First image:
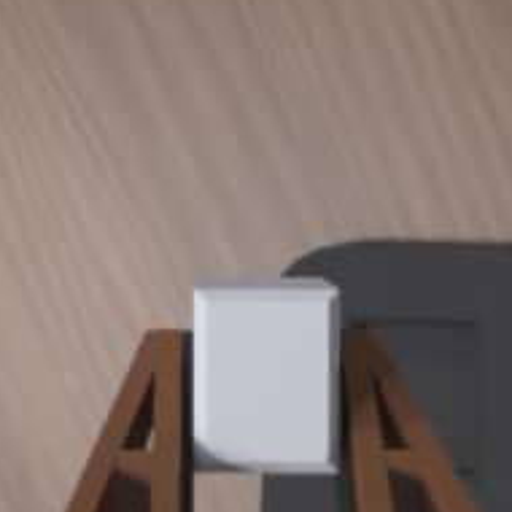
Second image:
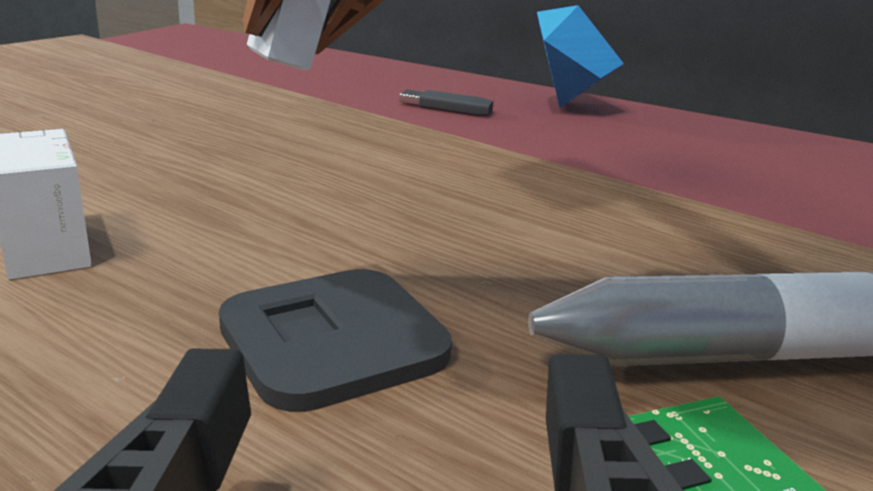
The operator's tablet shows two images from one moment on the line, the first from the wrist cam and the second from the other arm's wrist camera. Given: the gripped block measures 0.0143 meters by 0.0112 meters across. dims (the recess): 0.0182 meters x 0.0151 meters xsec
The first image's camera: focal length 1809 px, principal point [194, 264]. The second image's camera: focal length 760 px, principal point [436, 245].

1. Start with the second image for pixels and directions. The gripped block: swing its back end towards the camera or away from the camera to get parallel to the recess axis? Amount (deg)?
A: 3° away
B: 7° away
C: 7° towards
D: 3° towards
C

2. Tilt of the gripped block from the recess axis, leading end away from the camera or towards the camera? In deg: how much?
7° towards

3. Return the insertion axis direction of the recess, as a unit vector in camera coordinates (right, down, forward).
[-0.07, 0.90, 0.44]

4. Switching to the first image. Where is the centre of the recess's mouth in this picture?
[413, 399]

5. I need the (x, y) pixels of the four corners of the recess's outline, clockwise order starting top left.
[355, 324], [475, 328], [473, 476], [353, 468]

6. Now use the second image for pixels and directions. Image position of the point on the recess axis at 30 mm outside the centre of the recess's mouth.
[299, 216]

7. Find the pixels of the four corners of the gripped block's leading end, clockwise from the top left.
[250, 49], [285, 59], [304, 70], [268, 60]

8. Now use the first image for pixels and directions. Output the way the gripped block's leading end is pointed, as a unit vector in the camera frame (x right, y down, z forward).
[0.00, -0.04, 1.00]

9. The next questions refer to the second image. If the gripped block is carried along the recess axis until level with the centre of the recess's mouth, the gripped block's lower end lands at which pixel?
[283, 297]

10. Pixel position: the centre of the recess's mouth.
[300, 316]

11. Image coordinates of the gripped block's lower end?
[277, 59]

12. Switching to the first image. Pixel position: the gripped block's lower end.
[257, 358]

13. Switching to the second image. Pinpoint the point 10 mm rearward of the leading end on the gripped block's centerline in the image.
[288, 19]

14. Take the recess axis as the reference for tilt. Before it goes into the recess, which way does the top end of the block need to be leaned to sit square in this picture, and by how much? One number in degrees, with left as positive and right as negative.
17°

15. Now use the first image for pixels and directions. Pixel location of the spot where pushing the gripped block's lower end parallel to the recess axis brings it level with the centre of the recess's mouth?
[409, 308]

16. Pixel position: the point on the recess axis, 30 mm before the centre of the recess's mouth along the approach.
[359, 431]

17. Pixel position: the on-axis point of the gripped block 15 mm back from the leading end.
[264, 375]

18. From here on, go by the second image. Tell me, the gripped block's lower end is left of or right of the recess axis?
left

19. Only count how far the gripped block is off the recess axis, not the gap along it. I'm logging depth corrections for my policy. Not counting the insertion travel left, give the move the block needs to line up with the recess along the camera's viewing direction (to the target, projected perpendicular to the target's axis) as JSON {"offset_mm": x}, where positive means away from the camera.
{"offset_mm": -10}

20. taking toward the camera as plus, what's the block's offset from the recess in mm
-10 mm
